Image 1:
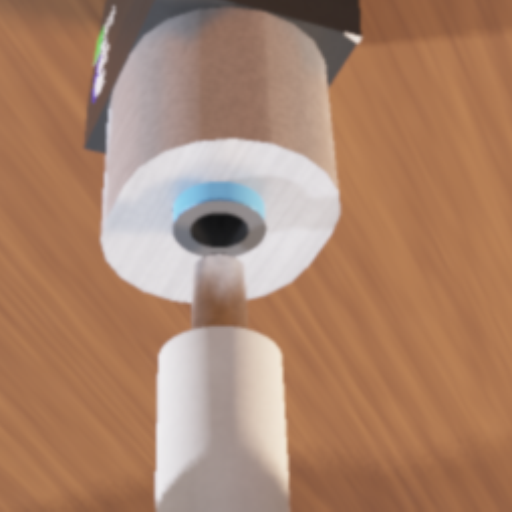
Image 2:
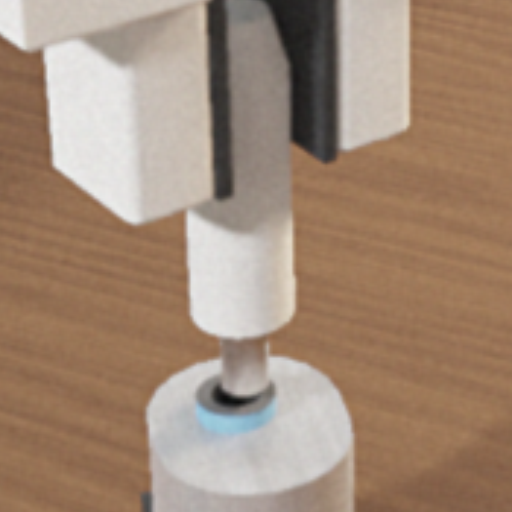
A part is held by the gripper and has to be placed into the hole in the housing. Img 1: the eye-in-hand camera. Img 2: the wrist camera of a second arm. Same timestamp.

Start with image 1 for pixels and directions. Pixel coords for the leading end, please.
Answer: [218, 263]
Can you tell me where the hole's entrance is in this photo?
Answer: [219, 230]
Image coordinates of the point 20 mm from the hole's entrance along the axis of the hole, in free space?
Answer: [222, 411]
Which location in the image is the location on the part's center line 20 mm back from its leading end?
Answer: [221, 449]
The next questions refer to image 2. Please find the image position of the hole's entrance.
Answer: [236, 393]
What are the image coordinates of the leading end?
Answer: [245, 387]
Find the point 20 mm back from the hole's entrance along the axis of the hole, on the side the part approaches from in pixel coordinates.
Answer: [230, 251]
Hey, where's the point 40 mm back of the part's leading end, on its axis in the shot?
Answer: [235, 87]
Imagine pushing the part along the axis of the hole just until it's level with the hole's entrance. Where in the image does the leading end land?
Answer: [246, 403]
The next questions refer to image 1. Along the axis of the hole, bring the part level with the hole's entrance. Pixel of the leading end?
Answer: [218, 244]
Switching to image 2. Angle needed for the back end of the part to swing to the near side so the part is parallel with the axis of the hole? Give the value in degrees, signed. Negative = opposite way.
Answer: 0
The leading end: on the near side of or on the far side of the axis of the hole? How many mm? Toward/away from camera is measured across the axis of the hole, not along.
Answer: Near side, 2 mm
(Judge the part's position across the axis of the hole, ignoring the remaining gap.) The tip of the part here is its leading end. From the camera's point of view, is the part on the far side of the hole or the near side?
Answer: The near side
